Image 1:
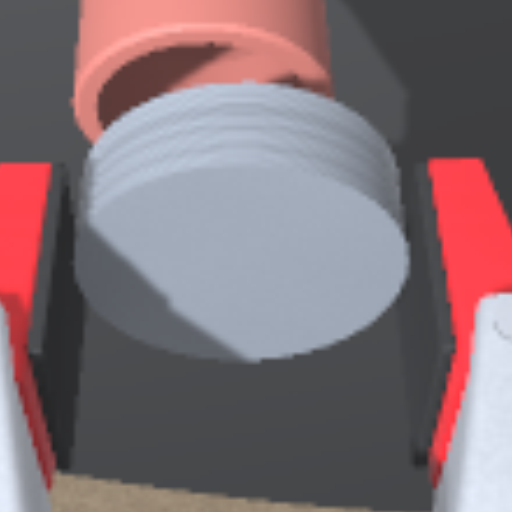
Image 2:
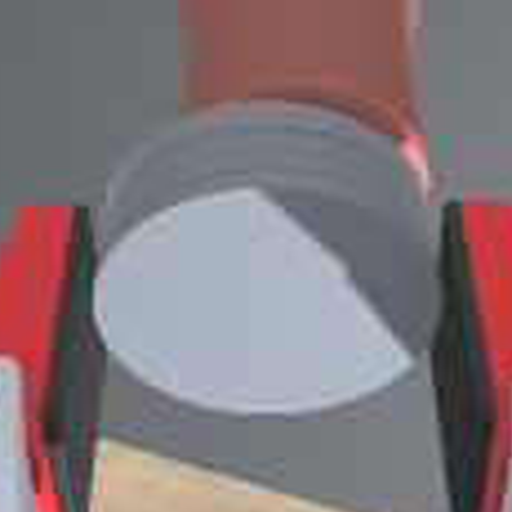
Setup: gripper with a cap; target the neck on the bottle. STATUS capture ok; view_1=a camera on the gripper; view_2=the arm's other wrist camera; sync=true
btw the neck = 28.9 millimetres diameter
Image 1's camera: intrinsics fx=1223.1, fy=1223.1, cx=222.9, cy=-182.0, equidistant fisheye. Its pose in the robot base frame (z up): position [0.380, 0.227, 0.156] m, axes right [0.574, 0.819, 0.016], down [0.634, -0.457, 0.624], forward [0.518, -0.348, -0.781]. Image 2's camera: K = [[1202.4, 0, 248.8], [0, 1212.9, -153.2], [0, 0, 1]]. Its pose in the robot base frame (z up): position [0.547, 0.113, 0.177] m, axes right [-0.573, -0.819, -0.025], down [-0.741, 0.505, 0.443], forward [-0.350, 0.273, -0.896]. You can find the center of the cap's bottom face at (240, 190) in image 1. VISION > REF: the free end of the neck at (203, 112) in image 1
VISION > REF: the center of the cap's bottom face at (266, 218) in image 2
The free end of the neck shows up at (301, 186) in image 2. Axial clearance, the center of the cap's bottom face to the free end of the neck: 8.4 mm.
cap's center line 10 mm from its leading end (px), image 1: (240, 264)
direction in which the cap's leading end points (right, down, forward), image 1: [0.00, -0.54, 0.84]
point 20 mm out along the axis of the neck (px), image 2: (304, 329)
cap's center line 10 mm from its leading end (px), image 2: (267, 299)
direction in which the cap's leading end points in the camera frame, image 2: [0.00, -0.54, 0.84]
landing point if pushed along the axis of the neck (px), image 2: (267, 163)
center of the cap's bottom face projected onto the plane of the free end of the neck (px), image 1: (238, 129)
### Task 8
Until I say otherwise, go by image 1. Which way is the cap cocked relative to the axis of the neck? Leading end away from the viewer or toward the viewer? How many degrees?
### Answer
away, 6°
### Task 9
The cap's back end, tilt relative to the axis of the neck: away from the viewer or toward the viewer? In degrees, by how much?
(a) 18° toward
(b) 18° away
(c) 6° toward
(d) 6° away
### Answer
c
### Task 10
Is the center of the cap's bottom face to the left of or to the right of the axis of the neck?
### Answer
right
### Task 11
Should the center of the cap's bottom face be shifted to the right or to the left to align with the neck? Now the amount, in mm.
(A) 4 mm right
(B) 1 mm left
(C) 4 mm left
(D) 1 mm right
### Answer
C
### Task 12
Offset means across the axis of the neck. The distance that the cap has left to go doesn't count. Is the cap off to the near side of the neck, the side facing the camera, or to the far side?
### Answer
far
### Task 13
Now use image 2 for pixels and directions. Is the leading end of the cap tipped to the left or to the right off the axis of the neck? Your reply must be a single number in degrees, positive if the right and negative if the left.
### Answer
-1
